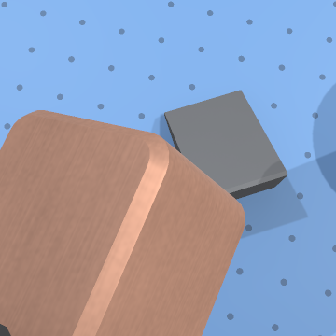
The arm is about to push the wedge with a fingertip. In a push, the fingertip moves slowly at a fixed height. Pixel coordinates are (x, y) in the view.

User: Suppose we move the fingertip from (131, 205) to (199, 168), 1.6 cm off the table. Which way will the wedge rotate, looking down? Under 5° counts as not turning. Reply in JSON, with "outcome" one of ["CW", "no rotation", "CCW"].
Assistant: {"outcome": "no rotation"}
